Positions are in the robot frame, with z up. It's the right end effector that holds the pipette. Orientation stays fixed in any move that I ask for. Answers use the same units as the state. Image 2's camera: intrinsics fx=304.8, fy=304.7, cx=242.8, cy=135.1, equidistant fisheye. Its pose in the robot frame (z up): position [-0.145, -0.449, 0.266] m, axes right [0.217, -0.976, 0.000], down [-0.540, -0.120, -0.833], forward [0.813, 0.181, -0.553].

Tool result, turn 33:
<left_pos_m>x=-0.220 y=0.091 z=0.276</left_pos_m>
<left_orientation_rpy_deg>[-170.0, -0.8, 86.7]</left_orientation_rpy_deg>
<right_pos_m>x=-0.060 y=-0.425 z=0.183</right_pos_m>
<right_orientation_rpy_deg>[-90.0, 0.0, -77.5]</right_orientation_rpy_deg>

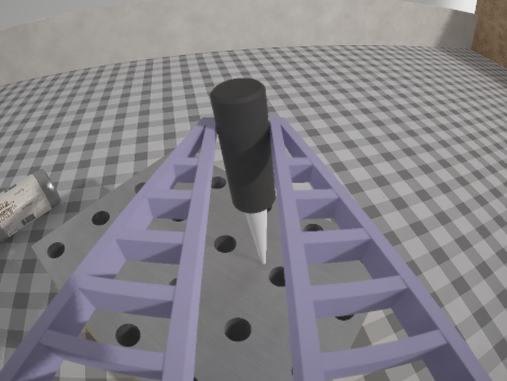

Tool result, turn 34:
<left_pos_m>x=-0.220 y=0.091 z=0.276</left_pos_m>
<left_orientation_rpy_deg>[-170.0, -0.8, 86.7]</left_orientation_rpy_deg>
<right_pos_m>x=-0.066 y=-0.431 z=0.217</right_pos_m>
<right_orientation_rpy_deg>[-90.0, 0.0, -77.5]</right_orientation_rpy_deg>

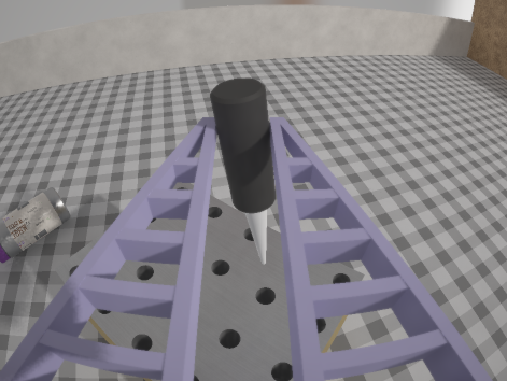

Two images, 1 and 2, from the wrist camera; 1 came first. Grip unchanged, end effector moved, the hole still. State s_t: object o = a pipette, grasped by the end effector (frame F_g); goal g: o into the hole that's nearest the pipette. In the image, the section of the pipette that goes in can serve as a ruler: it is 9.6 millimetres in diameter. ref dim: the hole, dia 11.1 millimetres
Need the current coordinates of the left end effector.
x=-0.220 y=0.091 z=0.276
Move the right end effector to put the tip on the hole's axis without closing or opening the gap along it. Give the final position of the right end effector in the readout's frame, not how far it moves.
x=-0.066 y=-0.434 z=0.217
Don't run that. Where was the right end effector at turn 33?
x=-0.060 y=-0.425 z=0.183
